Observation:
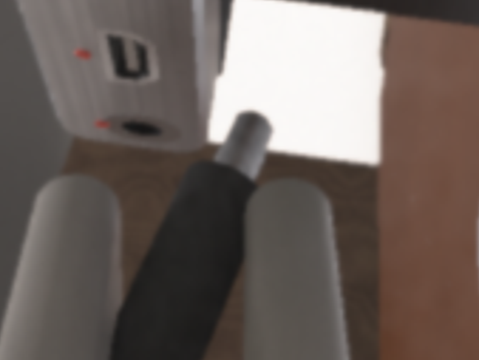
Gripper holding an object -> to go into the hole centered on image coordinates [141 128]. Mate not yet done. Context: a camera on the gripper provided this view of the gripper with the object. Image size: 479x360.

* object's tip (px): (256, 119)
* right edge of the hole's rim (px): (162, 132)
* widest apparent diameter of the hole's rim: 43 px
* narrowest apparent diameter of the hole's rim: 14 px
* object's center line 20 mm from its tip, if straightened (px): (236, 280)
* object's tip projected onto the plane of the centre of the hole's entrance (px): (259, 99)
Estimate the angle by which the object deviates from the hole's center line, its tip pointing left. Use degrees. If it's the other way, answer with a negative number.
-15
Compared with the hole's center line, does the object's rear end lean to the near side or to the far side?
near side
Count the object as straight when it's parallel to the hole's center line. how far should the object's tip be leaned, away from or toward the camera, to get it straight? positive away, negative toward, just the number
-15°
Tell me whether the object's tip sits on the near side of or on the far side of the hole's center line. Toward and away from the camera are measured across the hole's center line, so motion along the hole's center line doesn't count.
near side
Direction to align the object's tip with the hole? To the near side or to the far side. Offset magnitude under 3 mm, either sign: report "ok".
far side
